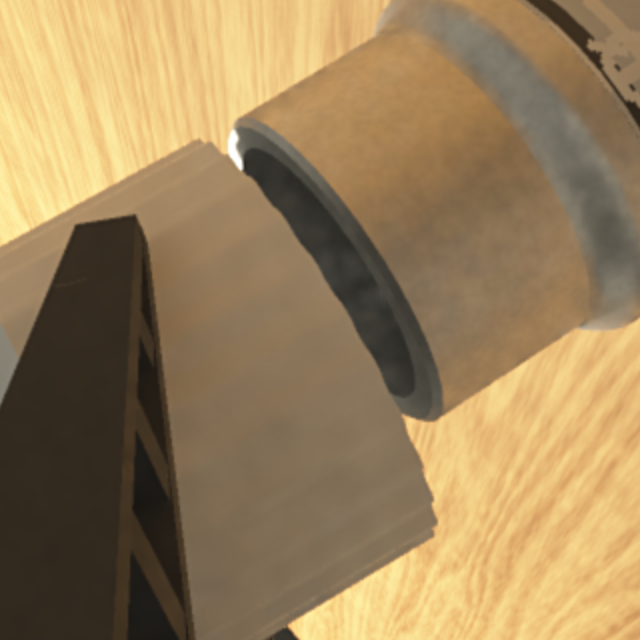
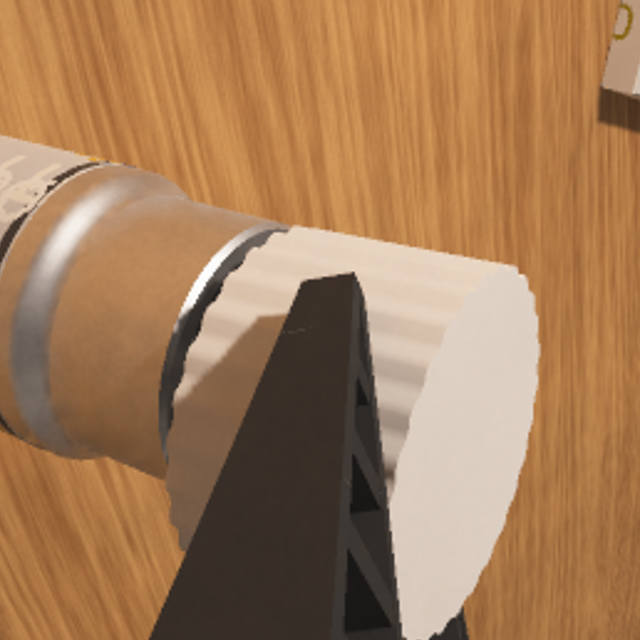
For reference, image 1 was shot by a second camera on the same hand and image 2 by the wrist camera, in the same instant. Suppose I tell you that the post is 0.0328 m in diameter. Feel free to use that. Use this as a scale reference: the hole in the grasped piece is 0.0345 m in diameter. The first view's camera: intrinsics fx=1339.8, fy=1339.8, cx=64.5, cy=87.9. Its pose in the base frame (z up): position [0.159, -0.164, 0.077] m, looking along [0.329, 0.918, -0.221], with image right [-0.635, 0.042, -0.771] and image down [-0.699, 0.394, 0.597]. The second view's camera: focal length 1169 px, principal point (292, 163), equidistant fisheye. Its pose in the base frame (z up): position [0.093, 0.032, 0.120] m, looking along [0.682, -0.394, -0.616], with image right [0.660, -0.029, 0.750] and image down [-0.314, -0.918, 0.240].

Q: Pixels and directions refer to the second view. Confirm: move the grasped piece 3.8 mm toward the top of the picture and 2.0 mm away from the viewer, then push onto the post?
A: Not yet. Swing the grasped piece's back end 2.7 deg toward the bottom of the picture, pivoting on its leading end. Then make that move, and guide it straight on.
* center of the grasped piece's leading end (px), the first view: (303, 333)
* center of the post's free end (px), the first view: (323, 271)
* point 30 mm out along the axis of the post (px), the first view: (49, 444)
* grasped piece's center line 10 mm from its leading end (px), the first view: (208, 388)
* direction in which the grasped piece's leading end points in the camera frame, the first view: [0.88, -0.47, 0.12]
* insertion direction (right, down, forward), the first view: [0.85, -0.50, 0.16]
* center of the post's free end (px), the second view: (253, 363)
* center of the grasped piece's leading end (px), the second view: (273, 405)
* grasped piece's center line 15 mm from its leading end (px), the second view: (396, 438)
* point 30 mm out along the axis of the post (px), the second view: (494, 437)
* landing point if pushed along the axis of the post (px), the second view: (234, 392)
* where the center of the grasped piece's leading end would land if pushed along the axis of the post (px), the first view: (351, 303)
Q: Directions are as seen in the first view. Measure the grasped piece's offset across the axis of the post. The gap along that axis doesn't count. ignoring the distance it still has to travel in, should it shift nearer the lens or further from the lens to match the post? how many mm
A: further from the lens, 2.2 mm
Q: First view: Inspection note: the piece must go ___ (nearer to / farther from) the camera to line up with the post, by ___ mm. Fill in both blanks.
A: Farther from, 2.2 mm
